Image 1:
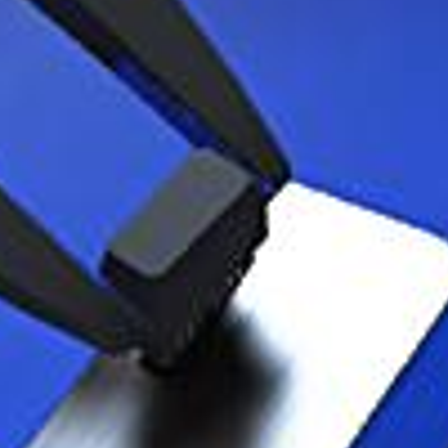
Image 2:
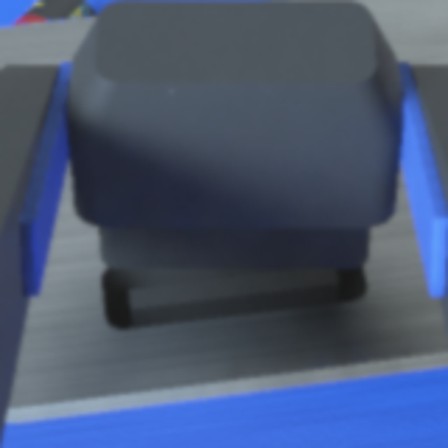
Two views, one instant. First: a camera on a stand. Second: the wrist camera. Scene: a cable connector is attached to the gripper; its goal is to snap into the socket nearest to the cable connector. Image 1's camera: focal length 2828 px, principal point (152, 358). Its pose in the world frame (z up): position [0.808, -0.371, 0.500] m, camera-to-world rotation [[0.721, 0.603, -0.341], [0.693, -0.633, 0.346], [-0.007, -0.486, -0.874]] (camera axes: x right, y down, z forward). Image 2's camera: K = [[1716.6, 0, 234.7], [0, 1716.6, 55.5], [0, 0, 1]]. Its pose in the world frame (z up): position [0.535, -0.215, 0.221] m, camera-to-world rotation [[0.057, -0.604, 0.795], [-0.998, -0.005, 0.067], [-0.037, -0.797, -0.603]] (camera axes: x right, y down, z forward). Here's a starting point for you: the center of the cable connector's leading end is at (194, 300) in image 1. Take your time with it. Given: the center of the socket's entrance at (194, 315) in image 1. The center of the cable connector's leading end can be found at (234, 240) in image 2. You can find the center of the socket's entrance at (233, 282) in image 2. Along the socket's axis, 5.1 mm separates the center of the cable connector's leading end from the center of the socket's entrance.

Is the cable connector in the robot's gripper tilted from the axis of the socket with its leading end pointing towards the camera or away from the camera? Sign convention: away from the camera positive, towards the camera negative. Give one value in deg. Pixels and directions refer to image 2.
-8
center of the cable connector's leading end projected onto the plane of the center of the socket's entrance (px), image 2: (234, 270)
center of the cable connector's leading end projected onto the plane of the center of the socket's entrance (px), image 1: (200, 319)
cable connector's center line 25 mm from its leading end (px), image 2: (235, 45)
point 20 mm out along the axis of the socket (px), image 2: (233, 160)

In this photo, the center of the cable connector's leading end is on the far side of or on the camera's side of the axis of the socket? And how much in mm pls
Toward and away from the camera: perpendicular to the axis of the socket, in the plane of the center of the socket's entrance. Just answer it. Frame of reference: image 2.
far side, 1.4 mm

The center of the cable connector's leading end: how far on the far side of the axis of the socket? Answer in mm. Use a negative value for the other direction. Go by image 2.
1.4
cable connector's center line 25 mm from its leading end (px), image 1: (179, 213)

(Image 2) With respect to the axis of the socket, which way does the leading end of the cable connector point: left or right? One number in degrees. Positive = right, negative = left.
0

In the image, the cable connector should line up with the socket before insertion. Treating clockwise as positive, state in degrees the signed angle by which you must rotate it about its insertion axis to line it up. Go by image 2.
-8°

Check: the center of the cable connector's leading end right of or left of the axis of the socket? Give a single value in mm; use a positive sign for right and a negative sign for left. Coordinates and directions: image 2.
0.1

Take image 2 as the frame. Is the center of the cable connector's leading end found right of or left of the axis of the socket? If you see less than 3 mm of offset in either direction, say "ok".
ok

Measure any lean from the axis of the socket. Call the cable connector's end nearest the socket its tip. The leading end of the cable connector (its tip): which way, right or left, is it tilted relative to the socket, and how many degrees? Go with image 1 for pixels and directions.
Left, 4°

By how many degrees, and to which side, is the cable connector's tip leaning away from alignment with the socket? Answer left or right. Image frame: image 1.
4 degrees, left
